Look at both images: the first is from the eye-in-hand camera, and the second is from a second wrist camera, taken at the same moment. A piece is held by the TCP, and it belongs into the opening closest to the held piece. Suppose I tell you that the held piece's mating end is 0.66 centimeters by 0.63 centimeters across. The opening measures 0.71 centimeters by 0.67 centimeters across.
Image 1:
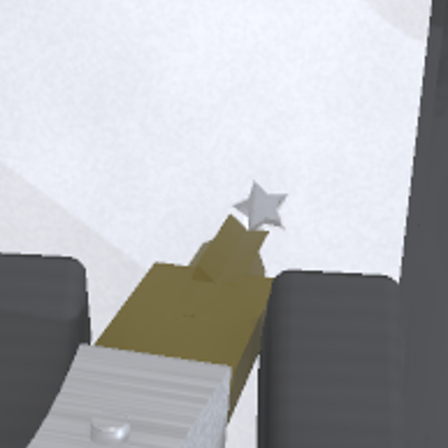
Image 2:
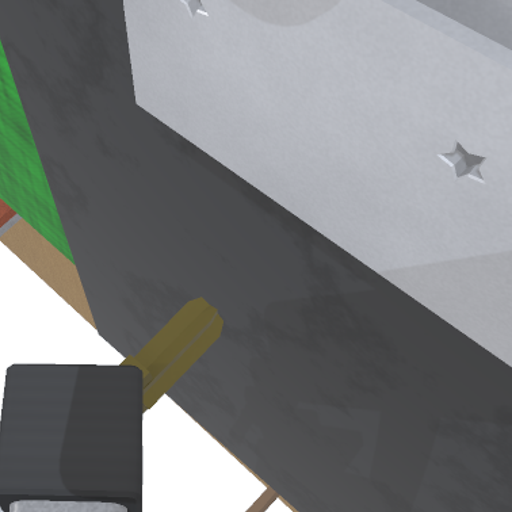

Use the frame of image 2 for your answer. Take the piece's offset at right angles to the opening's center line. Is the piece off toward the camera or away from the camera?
away from the camera

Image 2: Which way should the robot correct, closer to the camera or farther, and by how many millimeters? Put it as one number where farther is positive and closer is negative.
-2 mm

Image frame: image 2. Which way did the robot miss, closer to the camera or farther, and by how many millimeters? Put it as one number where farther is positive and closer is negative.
+2 mm

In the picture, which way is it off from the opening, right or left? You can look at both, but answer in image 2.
left

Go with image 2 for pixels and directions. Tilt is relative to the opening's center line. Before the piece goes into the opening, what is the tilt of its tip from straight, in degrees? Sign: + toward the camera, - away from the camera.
+5°

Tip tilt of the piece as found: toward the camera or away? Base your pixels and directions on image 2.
As found, the tip is tilted 5° toward the camera.
